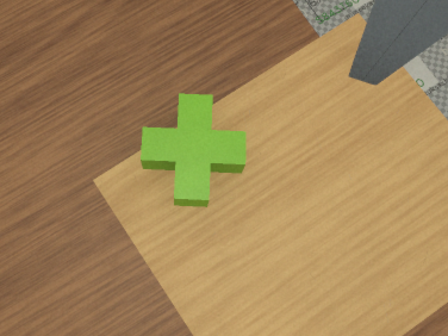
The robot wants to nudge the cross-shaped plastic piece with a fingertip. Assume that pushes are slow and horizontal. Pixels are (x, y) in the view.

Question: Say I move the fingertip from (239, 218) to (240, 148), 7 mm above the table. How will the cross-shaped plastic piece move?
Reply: It slides, and turns counterclockwise by about 25° (seen from above).
